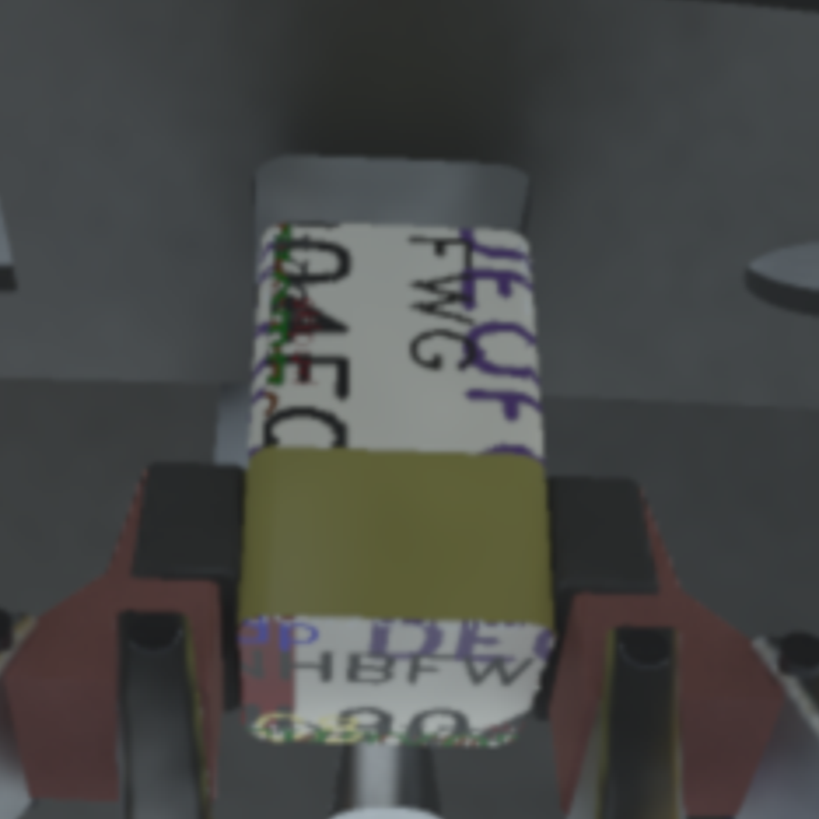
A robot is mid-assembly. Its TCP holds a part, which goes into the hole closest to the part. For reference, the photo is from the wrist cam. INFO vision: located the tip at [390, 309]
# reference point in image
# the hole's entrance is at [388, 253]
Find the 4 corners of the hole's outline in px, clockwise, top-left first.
[251, 154], [539, 166], [505, 341], [255, 331]
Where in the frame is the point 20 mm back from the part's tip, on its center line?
[389, 451]
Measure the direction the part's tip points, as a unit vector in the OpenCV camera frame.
[0.02, -0.86, 0.51]
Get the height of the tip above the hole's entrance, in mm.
8.5
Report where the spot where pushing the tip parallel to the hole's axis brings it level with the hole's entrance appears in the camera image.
[390, 255]
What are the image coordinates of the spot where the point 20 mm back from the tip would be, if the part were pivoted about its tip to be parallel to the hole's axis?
[389, 451]
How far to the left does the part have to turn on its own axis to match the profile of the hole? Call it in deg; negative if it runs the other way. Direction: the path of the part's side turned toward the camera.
0
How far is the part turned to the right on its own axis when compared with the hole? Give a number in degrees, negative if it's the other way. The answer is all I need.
0
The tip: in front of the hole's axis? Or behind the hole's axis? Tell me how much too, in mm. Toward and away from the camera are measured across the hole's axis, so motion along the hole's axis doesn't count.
0.3 mm behind
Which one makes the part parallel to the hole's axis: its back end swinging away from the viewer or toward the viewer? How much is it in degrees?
0°
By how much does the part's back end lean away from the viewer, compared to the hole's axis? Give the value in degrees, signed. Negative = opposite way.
0
